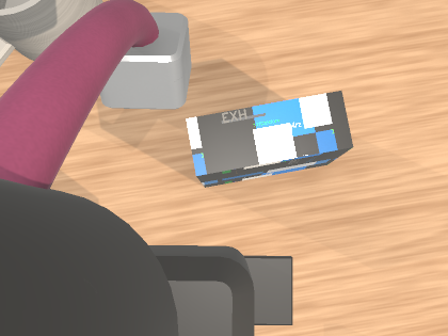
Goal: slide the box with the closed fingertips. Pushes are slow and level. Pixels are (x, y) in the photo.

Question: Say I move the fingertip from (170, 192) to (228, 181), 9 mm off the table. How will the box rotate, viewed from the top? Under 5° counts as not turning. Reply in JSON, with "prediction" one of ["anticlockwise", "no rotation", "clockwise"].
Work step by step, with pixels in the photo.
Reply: In the photo, it goes mostly right.
The center of mass is at (265, 144). Projected to the push's height, it's at (262, 151).
The push's line passes below the center of mass.
Pushing right, below the center of mass, turns it counterclockwise.
Answer: {"prediction": "anticlockwise"}
